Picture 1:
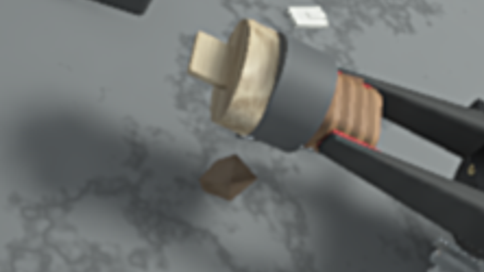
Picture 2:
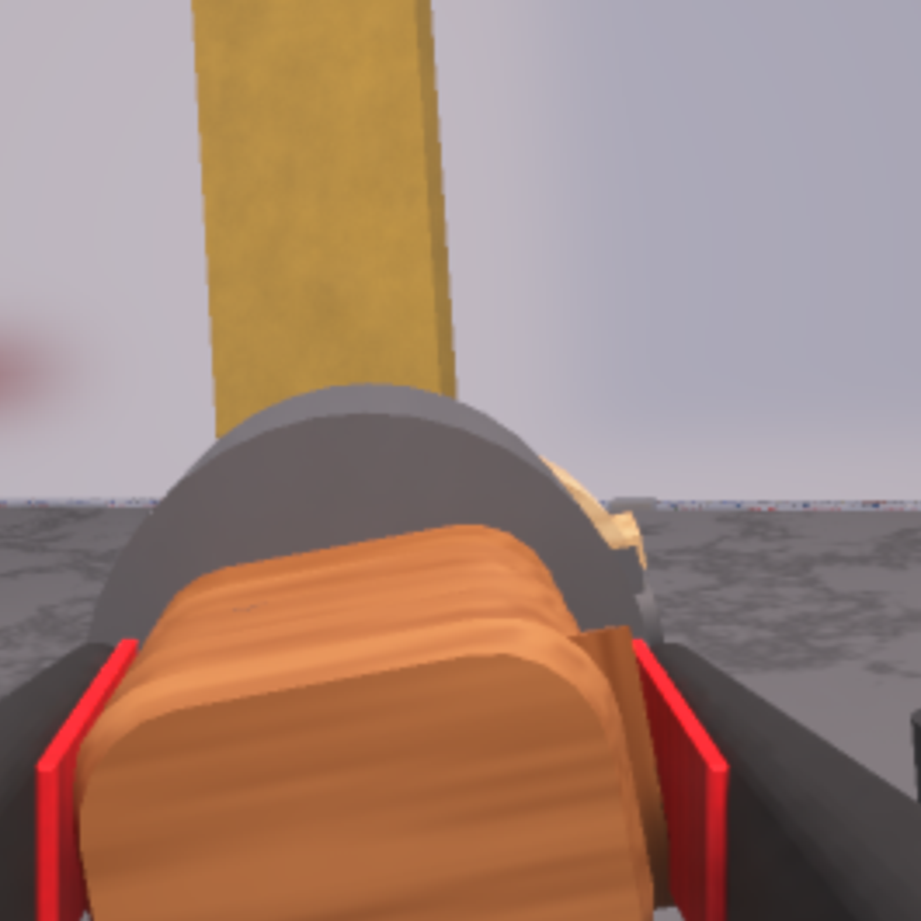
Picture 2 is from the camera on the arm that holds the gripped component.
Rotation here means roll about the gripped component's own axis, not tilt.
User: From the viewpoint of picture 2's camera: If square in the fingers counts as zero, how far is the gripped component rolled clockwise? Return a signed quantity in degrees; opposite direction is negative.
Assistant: -10
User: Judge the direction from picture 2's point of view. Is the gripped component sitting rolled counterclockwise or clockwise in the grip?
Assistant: Counterclockwise
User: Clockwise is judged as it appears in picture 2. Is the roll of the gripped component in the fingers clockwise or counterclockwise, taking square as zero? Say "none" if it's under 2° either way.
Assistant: Counterclockwise
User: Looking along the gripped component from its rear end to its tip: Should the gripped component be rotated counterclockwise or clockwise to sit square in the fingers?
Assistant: Clockwise
